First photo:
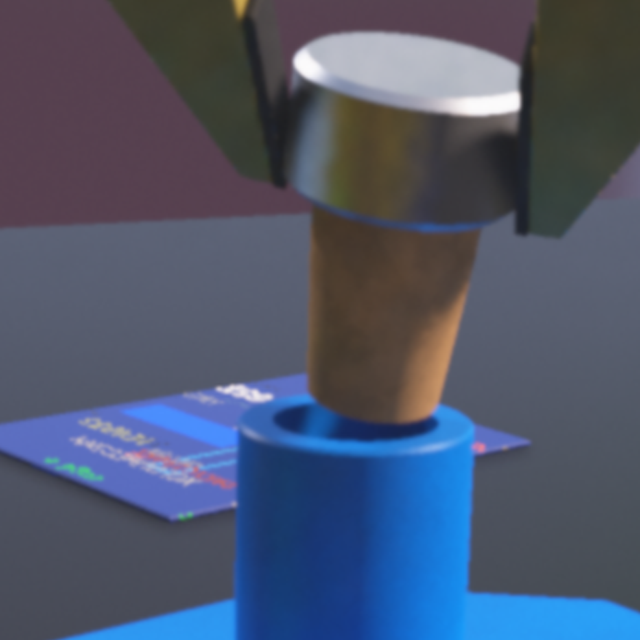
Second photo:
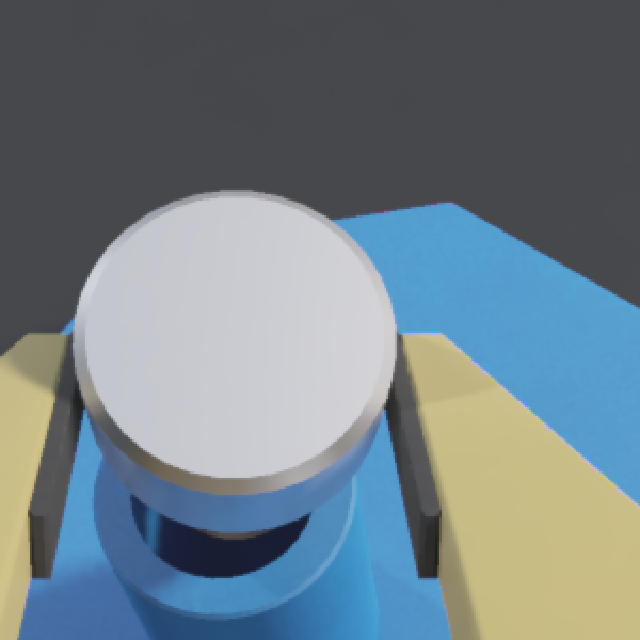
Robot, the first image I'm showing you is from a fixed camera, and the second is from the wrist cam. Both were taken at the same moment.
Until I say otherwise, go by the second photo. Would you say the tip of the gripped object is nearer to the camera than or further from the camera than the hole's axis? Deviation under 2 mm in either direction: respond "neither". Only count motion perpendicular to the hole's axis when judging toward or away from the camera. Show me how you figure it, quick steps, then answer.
The second photo: tip at x=234, y=464, hole at x=222, y=489
The first photo: tip at x=372, y=394, hole at x=355, y=420
Let g be the gap along the axis, d the offset away from the second photo's camera, and s the offset to the right in the second photo
s ≈ 1.8 mm
In the second photo it looks 1.8 mm out along the axis: 0.43 g + 0.9 d - 0.01 s = 1.8
In the first photo it looks 2.9 mm out along the axis: 0.97 g + 0.25 d + 0.02 s = 2.9
Solving: g = 2.8 mm, d = 0.7 mm
Answer: neither
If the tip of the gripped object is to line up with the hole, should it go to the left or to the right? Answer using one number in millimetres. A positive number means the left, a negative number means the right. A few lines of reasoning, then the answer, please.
Tip at x=234, y=464, hole at x=222, y=489
Gap along the axis ≈ 2.8 mm
Pushed straight in, it lands at x=238, y=476
Its miss has a component of 18.5 px to the right
Scale that way ≈ 10.3 px/mm
Offset = 18.5 / 10.3 = 1.8 mm
Answer: 1.8
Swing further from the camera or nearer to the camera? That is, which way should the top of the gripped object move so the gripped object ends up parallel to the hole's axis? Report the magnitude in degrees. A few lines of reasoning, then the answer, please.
Tip at x=234, y=464
30 mm back along its center line: x=234, y=360
If it were straight, that would be at x=186, y=308
The difference has a component of 60.7 px nearer to the camera
At about 10.77 px/mm, that's 60.7 / 10.77 = 5.6 mm
Its top leans asin(5.6 / 30) = 11° that way, so its tip points further from the camera
Answer: 11° further
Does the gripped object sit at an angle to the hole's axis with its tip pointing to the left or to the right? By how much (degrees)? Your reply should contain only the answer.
5° left
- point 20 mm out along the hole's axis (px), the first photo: x=361, y=237
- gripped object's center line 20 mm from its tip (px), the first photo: x=396, y=220
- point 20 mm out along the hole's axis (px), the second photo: x=191, y=394
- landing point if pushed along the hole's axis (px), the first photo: x=371, y=418
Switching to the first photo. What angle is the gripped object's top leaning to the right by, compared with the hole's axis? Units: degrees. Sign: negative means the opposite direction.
6
